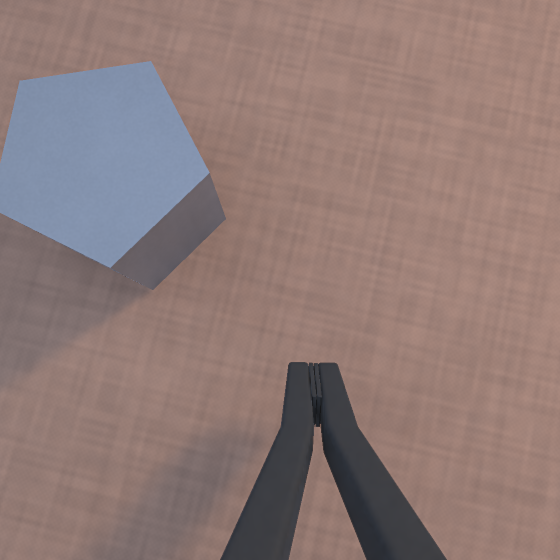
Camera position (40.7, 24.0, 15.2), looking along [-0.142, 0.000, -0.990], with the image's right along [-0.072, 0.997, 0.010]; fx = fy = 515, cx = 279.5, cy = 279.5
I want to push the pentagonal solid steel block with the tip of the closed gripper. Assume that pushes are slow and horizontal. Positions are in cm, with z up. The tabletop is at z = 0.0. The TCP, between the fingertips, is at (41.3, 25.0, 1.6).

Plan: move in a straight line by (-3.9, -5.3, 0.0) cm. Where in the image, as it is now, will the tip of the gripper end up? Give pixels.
(126, 217)

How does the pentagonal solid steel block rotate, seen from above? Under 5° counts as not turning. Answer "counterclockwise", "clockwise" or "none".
clockwise
